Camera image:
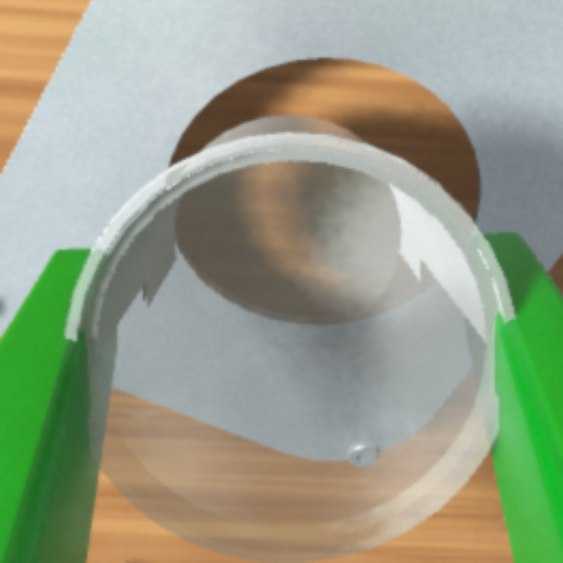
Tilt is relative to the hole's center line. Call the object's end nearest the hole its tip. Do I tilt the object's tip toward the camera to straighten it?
Yes.

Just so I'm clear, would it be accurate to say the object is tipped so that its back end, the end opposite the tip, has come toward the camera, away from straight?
Yes

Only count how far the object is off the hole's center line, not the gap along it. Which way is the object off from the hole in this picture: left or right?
left

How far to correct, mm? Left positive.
-4.6 mm
